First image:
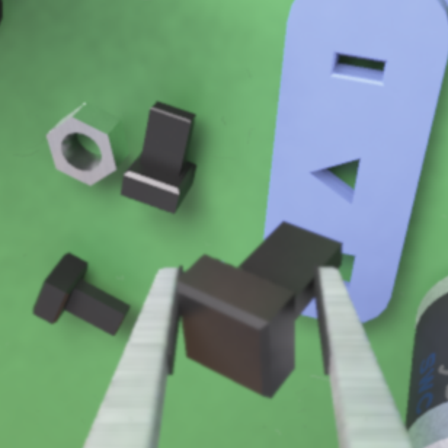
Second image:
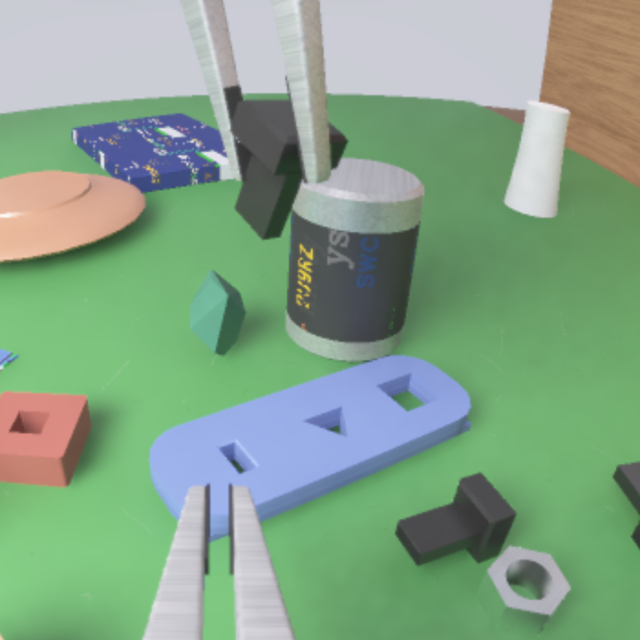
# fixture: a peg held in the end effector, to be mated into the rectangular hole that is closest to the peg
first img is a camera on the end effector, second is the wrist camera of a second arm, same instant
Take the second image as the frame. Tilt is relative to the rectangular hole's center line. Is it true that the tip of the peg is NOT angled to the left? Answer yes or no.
no

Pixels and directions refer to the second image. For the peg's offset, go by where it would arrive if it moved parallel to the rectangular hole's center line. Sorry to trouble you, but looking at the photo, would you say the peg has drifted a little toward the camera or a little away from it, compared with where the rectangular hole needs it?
away

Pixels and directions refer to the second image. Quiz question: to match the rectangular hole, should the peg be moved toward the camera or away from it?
Toward it

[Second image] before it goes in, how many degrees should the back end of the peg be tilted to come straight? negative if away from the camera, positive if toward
-13°

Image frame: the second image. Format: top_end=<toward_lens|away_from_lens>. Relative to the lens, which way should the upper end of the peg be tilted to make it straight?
top_end=away_from_lens

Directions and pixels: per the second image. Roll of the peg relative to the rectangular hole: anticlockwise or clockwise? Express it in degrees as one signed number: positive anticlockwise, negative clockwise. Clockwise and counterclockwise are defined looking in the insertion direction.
5

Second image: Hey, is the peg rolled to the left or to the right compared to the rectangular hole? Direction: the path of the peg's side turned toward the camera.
Right
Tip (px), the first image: (313, 241)
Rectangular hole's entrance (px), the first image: (359, 68)
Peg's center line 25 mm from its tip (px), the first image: (230, 332)
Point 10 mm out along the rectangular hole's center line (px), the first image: (353, 85)
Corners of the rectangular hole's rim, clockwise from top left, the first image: (335, 54), (385, 62), (381, 83), (332, 74)
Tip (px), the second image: (256, 224)
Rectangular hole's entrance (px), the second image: (237, 455)
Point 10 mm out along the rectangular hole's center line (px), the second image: (238, 427)
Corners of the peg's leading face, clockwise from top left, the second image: (233, 209), (251, 207), (279, 238), (262, 241)
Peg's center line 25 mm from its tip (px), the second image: (291, 128)
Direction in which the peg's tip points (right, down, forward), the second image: [-0.24, 0.59, 0.77]
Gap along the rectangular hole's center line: 6.5 cm
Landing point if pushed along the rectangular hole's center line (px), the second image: (250, 447)
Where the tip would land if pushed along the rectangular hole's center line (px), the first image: (361, 88)

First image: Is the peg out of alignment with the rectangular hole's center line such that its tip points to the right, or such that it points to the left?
Right

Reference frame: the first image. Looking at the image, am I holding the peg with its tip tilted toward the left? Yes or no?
No

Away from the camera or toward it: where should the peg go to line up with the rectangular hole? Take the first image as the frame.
Toward it
